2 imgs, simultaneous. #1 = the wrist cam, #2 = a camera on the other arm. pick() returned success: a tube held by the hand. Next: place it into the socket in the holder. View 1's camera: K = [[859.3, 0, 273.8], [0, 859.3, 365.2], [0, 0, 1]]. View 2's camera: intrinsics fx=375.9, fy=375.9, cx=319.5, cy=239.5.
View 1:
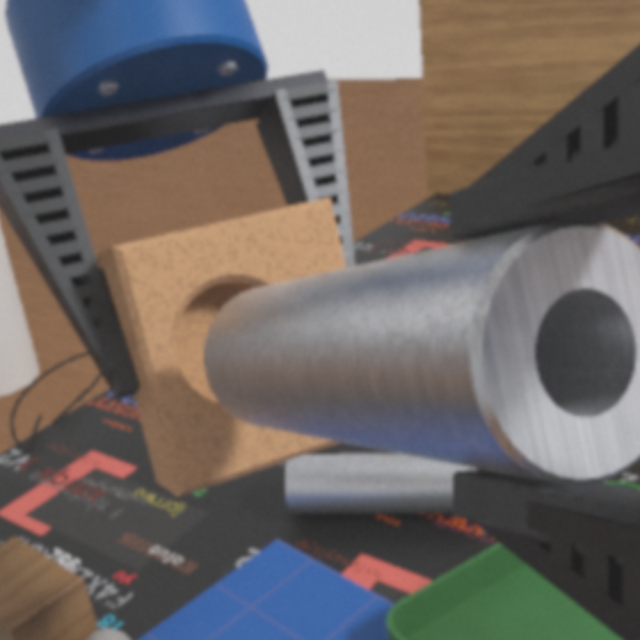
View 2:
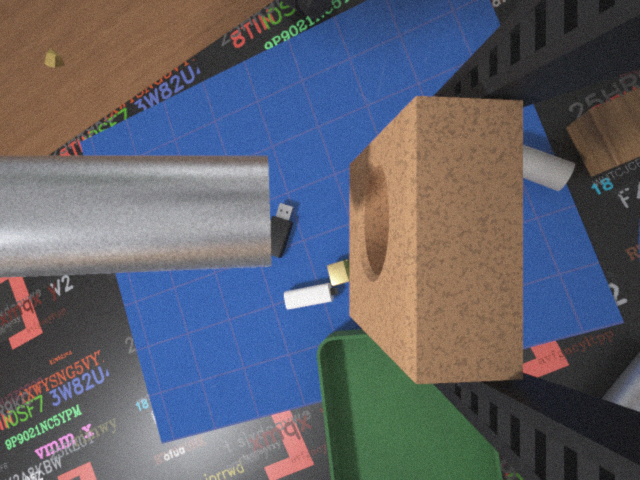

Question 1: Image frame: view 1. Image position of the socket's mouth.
(237,343)
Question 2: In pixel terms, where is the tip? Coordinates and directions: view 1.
(270,357)
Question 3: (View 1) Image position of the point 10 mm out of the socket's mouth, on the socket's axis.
(250,343)
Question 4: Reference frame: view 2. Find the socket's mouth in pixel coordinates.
(370,220)
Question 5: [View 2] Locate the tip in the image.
(269,211)
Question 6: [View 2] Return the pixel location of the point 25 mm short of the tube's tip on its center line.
(178,213)
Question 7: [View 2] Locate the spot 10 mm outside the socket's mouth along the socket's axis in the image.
(336,220)
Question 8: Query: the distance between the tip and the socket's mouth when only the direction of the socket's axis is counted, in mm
29.2
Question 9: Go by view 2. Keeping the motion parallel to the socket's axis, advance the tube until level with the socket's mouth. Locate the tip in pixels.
(369,212)
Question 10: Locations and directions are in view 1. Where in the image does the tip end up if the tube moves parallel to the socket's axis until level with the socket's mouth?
(230,354)
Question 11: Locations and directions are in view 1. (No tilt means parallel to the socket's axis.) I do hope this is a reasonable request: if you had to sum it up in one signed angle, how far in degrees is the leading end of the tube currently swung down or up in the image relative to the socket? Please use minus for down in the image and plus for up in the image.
-2°
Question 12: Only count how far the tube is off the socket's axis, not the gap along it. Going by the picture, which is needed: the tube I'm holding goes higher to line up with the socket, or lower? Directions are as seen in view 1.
higher
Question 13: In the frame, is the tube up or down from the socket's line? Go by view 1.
It's down from the line in the frame.
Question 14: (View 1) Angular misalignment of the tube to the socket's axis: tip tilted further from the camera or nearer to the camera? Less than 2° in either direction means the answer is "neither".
neither
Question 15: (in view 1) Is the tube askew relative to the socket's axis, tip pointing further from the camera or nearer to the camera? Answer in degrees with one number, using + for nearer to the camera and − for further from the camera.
+1
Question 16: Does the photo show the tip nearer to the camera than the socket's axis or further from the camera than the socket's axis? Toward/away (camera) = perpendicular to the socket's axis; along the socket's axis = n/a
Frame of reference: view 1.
Nearer
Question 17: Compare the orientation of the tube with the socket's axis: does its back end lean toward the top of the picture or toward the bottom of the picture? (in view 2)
Down
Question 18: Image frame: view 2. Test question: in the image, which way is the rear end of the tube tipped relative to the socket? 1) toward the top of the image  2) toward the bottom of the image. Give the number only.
2
